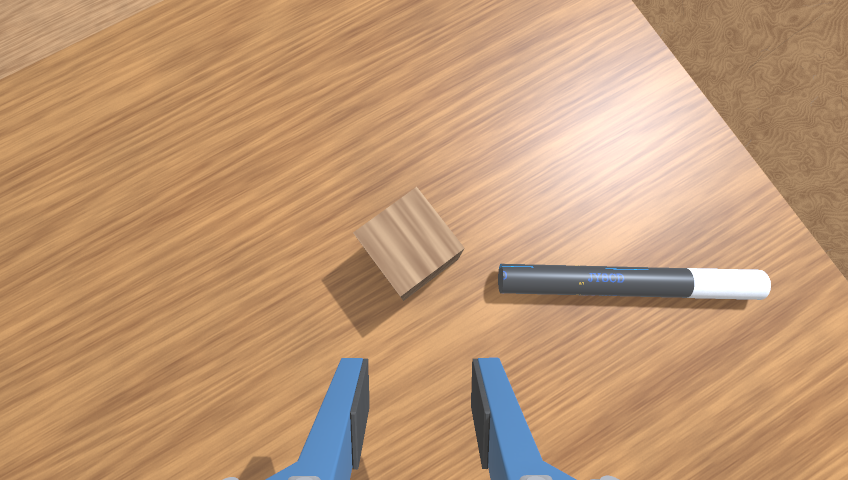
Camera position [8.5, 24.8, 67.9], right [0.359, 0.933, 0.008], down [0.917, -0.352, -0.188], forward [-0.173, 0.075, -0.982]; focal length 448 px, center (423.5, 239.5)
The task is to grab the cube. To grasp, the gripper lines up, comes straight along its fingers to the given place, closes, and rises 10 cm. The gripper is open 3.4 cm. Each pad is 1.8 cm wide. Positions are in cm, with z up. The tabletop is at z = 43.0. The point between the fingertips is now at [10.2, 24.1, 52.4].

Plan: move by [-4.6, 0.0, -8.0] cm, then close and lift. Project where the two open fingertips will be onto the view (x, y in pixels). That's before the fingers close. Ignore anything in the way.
[356, 277] and [421, 277]

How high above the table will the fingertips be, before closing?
1.4 cm

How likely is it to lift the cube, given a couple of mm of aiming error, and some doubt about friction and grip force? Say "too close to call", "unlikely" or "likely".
unlikely
